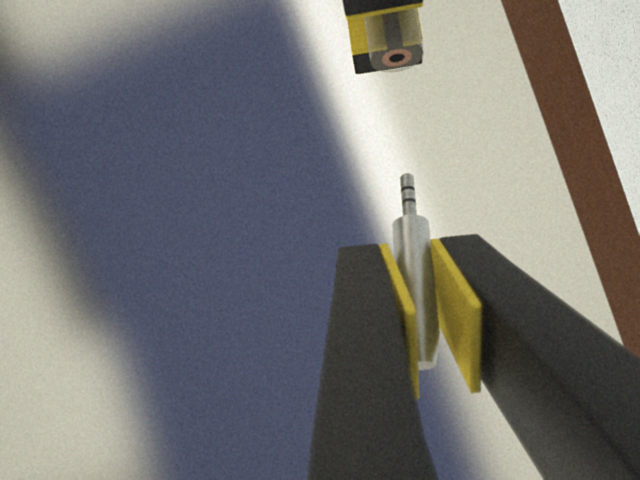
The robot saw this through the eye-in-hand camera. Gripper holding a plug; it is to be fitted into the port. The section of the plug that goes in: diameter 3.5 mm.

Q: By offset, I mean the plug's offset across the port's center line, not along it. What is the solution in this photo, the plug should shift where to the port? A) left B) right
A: B
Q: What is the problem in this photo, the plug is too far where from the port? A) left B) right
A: A
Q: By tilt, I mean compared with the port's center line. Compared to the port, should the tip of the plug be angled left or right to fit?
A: Left.
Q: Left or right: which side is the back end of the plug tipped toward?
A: Left
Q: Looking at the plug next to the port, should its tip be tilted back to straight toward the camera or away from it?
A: Its tip should be tilted back toward the camera.
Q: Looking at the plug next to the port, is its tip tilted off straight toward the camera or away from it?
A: Its tip is tilted off away from the camera.
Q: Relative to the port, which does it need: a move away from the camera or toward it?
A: toward
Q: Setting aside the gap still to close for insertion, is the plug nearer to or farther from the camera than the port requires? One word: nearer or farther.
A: farther
